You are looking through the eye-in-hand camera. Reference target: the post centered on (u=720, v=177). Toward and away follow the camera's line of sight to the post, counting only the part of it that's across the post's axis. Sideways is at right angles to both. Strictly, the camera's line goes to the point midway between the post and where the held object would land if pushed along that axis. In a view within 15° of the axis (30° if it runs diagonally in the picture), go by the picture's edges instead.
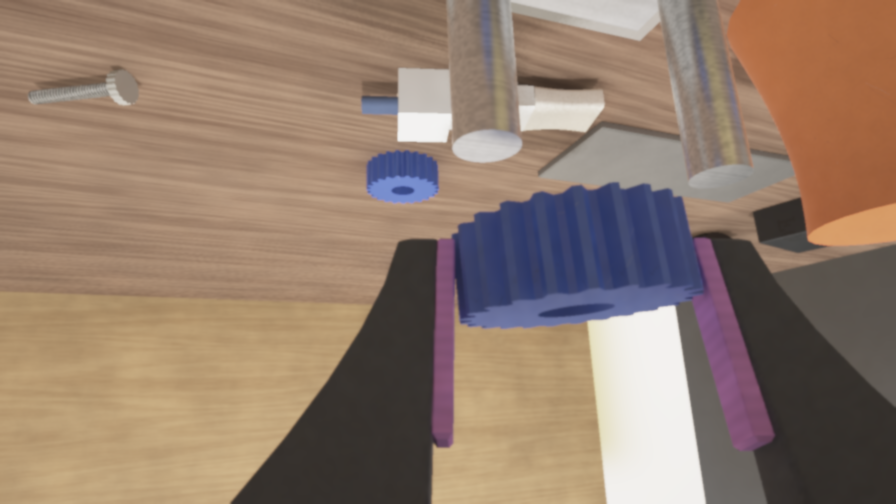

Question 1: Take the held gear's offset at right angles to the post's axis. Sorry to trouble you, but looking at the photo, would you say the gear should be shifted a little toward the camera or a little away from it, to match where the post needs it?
away

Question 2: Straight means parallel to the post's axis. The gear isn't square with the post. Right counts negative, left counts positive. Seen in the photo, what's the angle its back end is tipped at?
-3°

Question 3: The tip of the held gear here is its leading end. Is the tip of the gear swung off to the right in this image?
No.

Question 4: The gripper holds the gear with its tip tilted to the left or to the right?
The tip is tilted to the left.

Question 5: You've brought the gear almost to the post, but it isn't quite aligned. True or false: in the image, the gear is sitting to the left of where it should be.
True

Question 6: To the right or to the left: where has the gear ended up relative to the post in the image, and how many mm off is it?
To the left, 21.6 mm
